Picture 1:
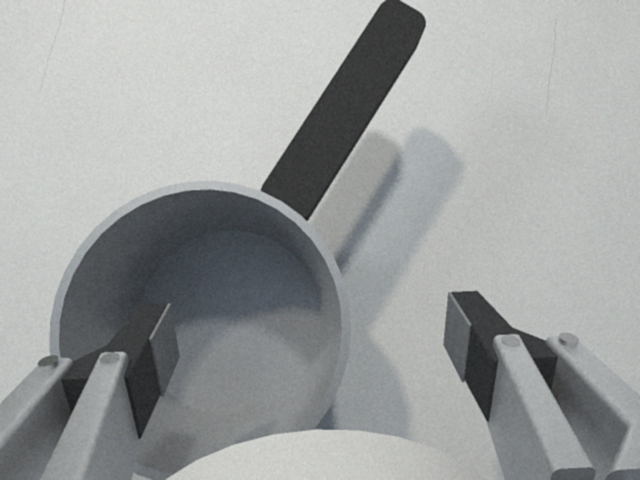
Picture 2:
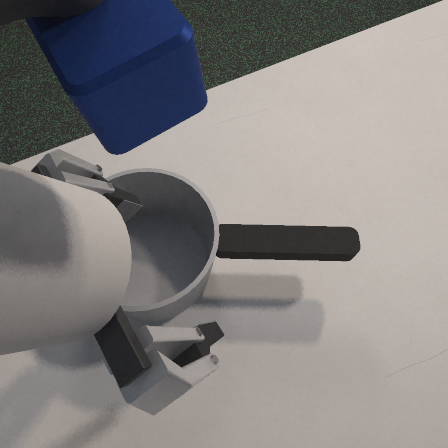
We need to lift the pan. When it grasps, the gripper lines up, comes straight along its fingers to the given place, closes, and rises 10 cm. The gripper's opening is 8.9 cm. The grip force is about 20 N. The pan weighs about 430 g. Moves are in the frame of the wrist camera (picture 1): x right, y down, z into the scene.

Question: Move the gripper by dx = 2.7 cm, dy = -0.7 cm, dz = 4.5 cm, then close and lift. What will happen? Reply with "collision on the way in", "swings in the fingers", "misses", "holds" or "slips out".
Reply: holds

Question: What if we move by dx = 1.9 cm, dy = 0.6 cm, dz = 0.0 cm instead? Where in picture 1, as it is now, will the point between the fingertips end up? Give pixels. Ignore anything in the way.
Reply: (368, 342)

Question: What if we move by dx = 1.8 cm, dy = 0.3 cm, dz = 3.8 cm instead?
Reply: (357, 313)

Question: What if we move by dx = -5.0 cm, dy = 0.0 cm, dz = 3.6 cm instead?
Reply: (190, 307)

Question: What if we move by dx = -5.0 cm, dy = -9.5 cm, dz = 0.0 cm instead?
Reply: (160, 35)

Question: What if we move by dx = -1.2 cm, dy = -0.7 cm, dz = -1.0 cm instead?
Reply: (272, 307)

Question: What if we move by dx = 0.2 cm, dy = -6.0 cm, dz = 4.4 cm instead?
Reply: (319, 164)

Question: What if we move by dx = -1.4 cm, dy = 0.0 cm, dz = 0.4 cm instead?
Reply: (271, 322)
